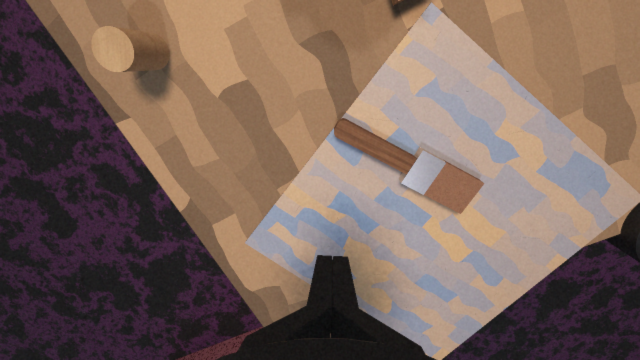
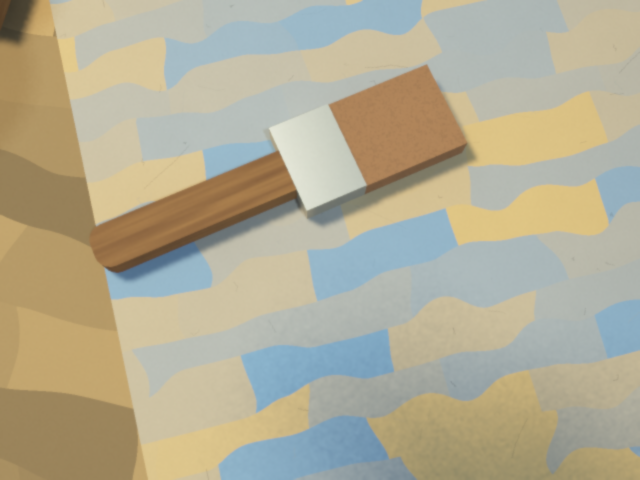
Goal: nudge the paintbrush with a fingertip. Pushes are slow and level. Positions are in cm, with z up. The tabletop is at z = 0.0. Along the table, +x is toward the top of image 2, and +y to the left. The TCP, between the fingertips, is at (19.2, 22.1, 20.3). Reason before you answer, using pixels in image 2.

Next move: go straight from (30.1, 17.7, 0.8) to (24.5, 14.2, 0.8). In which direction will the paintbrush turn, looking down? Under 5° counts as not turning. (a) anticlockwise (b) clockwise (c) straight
Center of mass: (298, 169)
Path: (241, 32) to (326, 158)
Looking along the push, its line passes 1.2 cm left of the center of mass.
Pushing on the left turns it clockwise.
Answer: b
